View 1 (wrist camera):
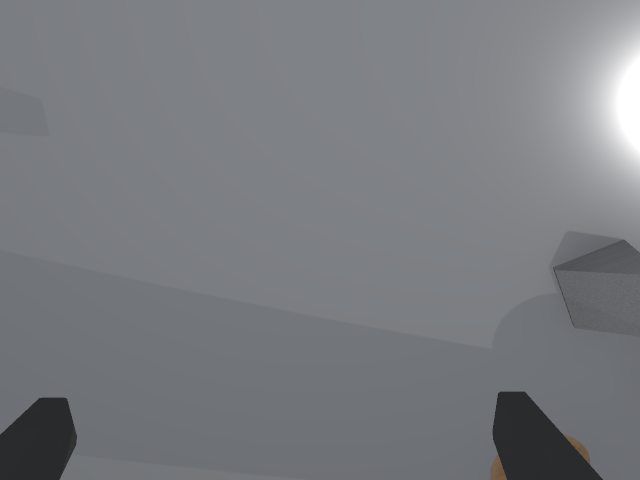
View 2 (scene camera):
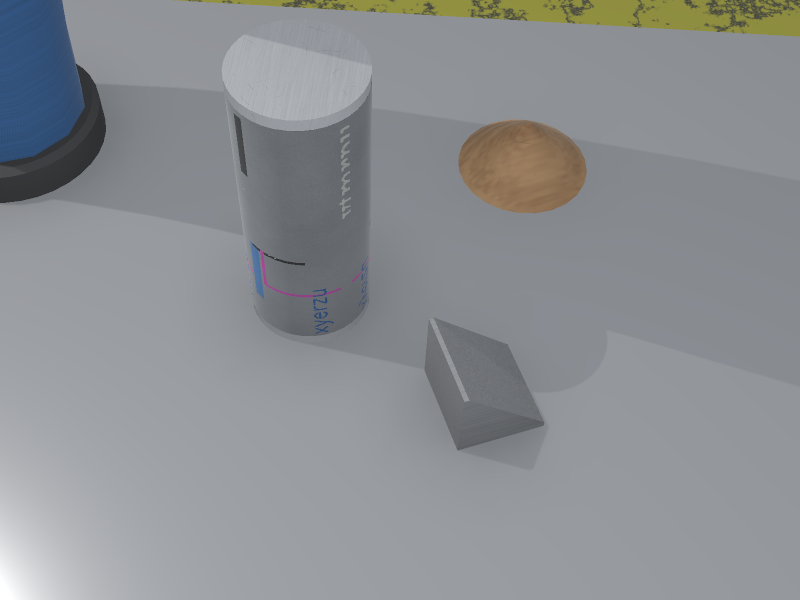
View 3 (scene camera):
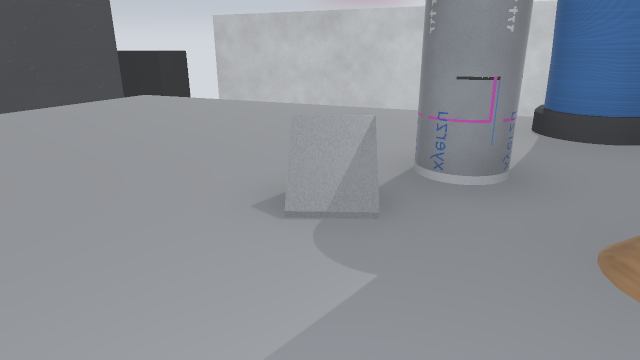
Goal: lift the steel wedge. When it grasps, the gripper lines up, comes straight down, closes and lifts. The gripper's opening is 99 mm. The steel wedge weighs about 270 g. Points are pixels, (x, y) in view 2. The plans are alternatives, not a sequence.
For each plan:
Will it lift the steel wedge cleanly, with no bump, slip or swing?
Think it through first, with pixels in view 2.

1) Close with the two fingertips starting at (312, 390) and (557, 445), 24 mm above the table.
Way in: clear.
The fingers overlap it by 15 mm from their tips.
They meet a corner or a slope.
That's too steep for friction to hold.
Answer: No.

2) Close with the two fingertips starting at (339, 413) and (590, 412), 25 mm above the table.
Way in: clear.
The fingers overlap it by 13 mm from their tips.
Width at the pads: 17 mm
Once gripped, the pads press on it about 30° from head-on.
Weight: about 270 g
Center of mass: (473, 384), 19 mm horizontally from the middle of where it's gripped
That's more twist than the pads can resist.
Answer: No.
